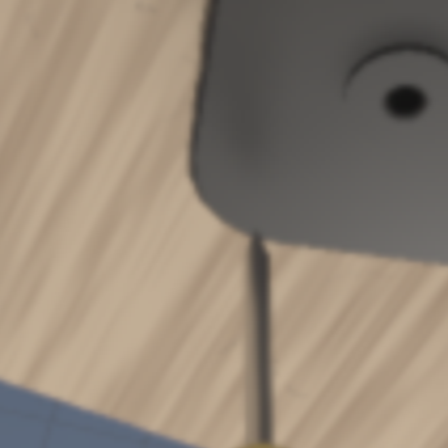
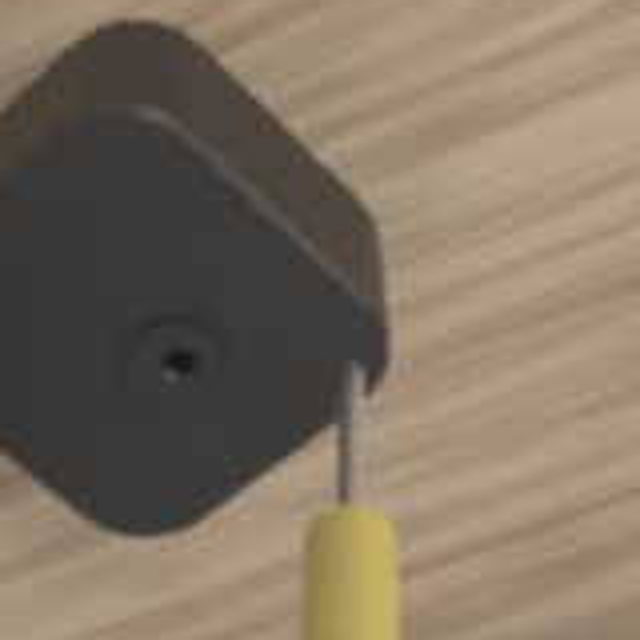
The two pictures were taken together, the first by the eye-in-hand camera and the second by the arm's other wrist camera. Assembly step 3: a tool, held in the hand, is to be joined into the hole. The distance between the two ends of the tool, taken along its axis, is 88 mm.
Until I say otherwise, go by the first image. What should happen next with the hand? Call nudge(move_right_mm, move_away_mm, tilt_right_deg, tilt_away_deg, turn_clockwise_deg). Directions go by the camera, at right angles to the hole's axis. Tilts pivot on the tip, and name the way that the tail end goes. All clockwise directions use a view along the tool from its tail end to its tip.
nudge(14.3, -14.1, -3, 0, 0)
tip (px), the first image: (256, 231)
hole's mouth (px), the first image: (405, 102)
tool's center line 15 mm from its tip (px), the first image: (257, 333)
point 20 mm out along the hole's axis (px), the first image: (409, 239)
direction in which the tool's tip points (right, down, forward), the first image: [0.05, -0.72, 0.70]
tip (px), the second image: (352, 358)
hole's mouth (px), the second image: (178, 364)
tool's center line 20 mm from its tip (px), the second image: (351, 460)
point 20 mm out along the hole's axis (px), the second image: (169, 469)
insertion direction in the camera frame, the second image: [0.05, -0.57, 0.82]
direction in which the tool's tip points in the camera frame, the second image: [0.09, -0.54, 0.84]
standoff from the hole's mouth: 2.3 mm
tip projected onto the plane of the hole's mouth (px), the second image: (351, 347)
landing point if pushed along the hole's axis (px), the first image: (256, 216)
